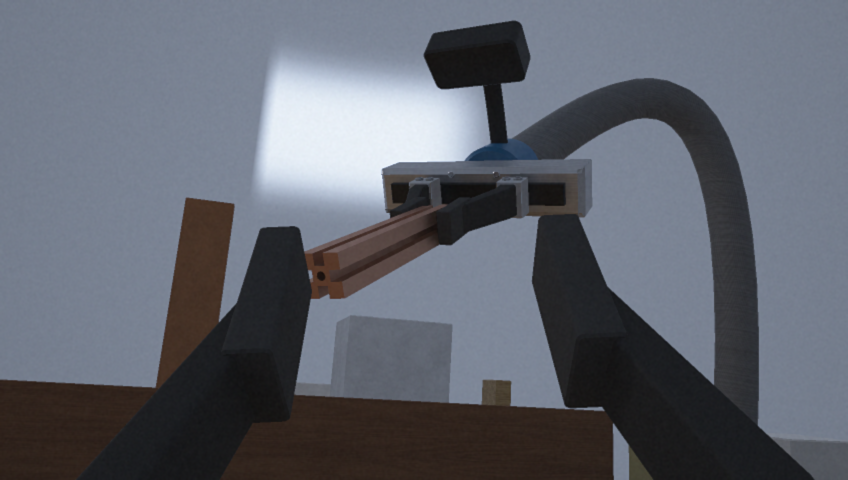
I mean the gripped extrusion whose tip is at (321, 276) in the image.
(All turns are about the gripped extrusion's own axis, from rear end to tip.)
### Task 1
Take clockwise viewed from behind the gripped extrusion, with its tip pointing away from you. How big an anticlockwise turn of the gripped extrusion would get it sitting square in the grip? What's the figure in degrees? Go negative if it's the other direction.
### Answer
+5
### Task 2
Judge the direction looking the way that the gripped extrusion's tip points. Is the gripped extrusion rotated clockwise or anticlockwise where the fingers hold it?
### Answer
clockwise
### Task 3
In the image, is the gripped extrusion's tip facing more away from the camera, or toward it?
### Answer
toward
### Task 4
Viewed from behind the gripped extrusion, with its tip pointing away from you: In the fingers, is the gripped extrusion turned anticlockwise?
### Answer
no
